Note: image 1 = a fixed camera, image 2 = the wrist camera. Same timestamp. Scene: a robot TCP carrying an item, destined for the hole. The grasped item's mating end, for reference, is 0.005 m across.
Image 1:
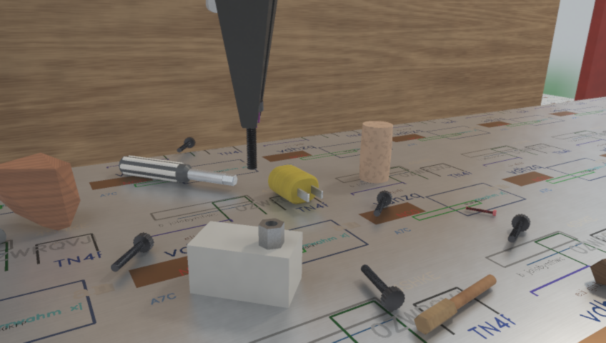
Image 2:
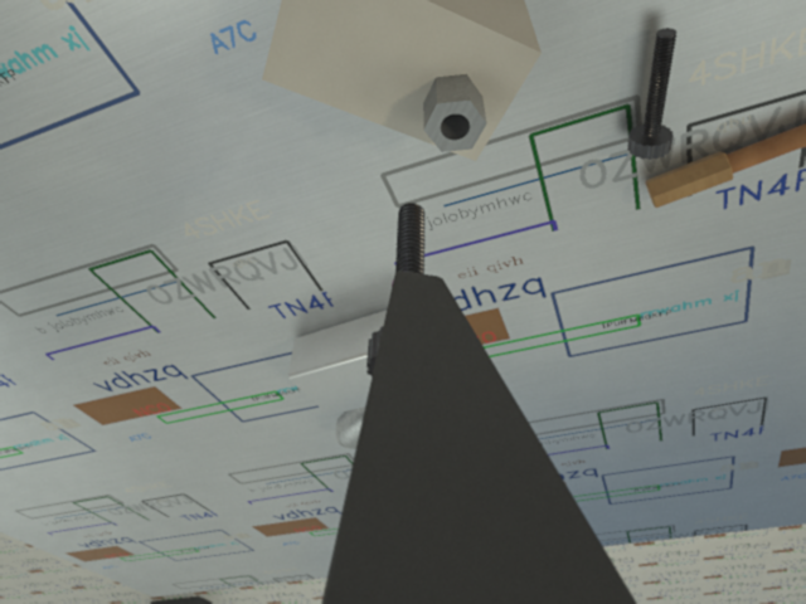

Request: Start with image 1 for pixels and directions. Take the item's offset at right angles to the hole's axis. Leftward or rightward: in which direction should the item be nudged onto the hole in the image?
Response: Rightward
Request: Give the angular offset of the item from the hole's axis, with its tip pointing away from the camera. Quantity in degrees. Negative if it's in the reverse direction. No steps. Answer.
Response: 3
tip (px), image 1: [252, 168]
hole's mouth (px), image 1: [271, 223]
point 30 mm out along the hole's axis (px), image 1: [271, 168]
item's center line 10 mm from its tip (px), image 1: [251, 149]
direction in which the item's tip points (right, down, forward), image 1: [-0.02, 0.92, 0.38]
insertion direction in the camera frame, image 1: [-0.02, 0.95, 0.32]
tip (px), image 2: [411, 211]
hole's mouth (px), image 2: [455, 127]
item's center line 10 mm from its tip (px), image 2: [410, 251]
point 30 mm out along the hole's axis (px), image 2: [462, 215]
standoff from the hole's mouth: 30 mm
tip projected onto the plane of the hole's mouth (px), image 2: [412, 123]
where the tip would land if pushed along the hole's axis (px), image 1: [253, 223]
